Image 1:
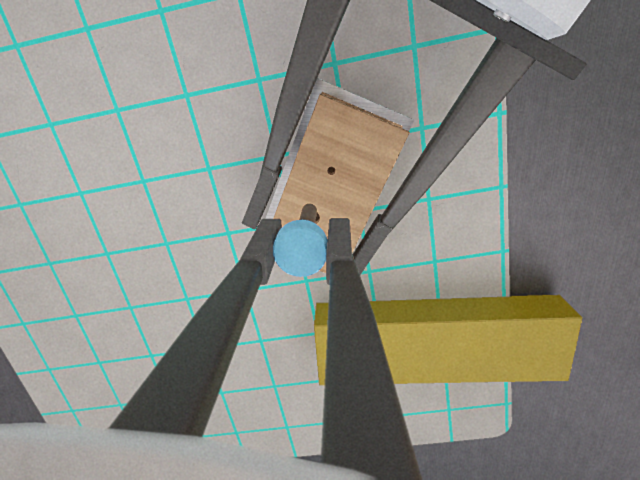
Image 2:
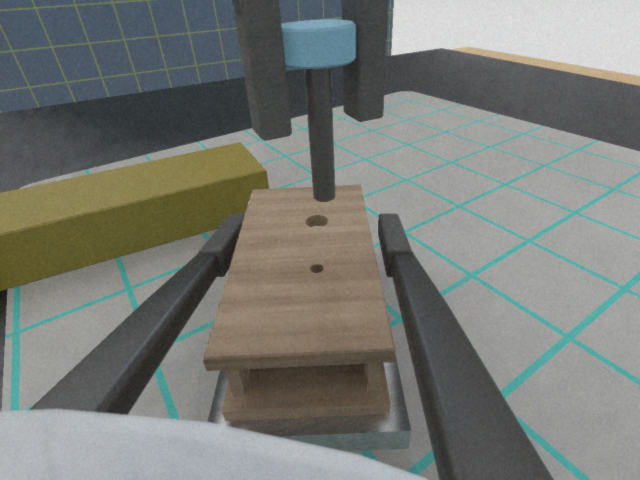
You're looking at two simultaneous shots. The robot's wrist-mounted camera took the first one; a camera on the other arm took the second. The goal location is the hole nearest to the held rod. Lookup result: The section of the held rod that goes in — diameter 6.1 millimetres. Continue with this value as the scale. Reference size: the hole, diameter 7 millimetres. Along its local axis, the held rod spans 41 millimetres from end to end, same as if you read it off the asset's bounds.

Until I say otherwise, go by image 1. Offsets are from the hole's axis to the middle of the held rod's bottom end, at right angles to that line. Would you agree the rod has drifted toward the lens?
Yes

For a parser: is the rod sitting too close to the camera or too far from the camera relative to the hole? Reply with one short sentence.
It is too close to the camera.

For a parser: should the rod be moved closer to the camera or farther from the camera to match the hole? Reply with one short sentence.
It should be moved farther from the camera.

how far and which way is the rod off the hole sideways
2 mm left

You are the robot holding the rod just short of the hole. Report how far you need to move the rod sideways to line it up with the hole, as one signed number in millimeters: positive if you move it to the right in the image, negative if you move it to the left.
+2 mm
